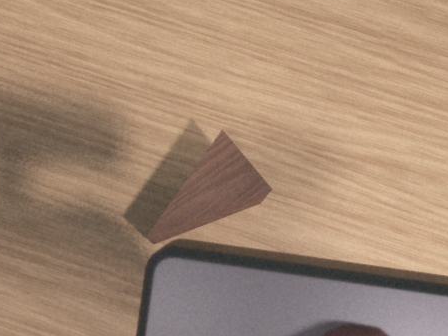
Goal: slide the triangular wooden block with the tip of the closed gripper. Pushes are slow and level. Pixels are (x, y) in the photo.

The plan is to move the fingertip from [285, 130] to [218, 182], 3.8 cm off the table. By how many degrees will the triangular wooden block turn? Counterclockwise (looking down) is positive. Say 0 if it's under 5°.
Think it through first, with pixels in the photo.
In the photo, it goes mostly left.
The center of mass is at [212, 192]. Projected to the push's height, it's at [213, 187].
The push's line passes through the center of mass.
Pushing left, through the center of mass, slides it with almost no turn.
Answer: 0
